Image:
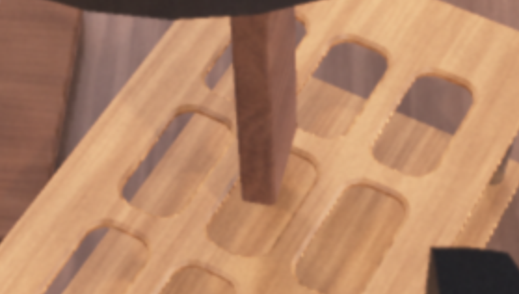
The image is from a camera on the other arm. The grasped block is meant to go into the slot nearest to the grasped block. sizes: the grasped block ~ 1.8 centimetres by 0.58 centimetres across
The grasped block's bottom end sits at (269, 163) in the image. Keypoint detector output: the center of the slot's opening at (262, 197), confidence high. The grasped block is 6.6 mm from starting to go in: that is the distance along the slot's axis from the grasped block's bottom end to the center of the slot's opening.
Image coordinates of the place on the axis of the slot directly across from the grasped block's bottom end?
(264, 173)
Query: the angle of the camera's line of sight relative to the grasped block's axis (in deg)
39°
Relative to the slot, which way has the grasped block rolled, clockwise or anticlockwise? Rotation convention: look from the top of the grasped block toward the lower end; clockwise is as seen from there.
Anticlockwise
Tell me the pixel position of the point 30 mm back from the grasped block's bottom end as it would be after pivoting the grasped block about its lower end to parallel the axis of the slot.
(279, 39)
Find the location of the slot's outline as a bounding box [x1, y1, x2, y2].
[207, 143, 316, 255]
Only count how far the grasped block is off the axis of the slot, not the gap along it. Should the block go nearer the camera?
Yes
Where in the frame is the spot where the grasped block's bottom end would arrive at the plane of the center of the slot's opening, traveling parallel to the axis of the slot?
(268, 187)
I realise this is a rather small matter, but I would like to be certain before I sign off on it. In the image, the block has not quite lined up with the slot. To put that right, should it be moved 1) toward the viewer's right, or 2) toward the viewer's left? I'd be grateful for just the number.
2
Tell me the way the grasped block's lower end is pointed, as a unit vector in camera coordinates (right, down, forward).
[0.09, 0.62, 0.78]
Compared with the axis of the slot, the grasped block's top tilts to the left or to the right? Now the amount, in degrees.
Left, 4°
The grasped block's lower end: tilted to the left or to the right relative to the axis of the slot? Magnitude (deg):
Right, 4°
